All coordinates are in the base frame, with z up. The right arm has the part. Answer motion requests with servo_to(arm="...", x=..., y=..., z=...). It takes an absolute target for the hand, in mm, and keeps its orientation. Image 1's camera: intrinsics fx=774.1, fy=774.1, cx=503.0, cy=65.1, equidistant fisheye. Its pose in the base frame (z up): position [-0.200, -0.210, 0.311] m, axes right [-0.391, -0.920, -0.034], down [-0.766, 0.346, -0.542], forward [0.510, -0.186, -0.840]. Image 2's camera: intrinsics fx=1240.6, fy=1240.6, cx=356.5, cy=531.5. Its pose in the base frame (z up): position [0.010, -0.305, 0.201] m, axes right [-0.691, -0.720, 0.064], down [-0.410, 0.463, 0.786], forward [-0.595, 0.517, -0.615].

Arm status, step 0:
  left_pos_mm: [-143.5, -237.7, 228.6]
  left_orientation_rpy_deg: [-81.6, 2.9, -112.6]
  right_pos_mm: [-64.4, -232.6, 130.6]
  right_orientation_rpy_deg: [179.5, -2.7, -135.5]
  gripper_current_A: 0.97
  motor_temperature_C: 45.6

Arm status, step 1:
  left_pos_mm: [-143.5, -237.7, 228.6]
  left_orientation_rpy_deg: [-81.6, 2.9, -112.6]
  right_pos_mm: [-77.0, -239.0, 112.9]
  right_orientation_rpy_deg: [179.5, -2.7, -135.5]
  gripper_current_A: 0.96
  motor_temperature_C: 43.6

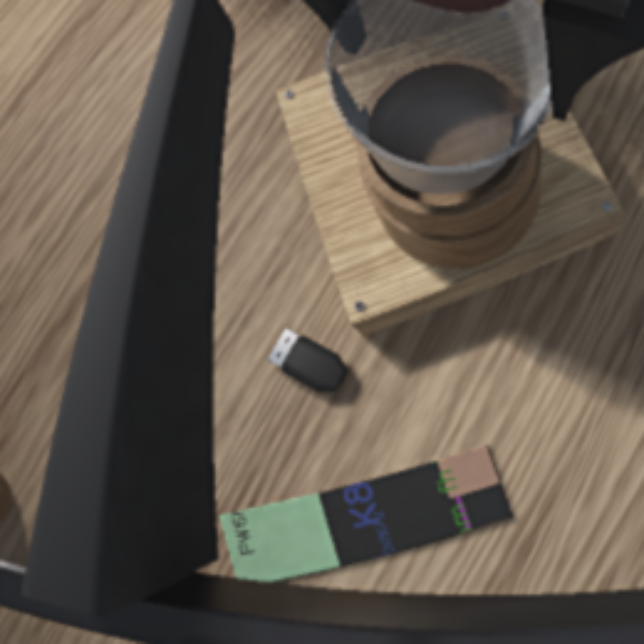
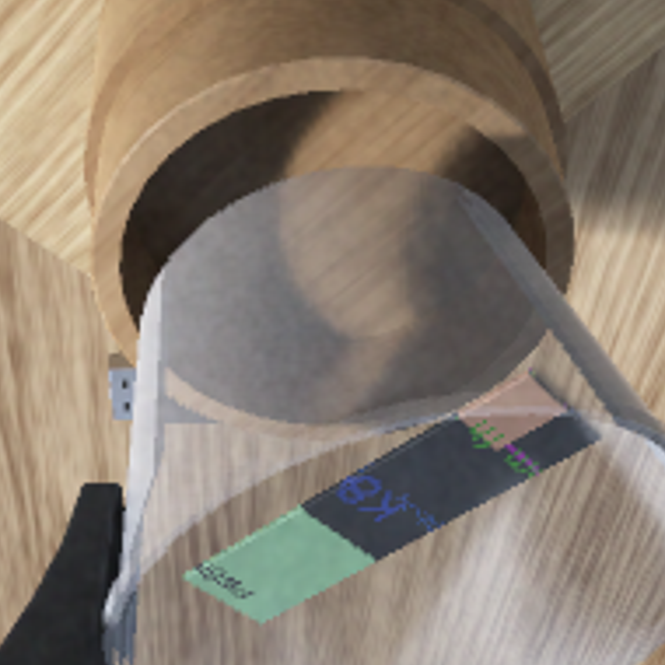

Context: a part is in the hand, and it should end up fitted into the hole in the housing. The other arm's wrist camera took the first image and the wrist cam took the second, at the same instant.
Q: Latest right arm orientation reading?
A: [179.5, -2.7, -135.5]
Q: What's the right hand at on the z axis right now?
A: 112.9
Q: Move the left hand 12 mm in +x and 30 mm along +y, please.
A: servo_to(arm="left", x=-131.5, y=-207.7, z=228.6)
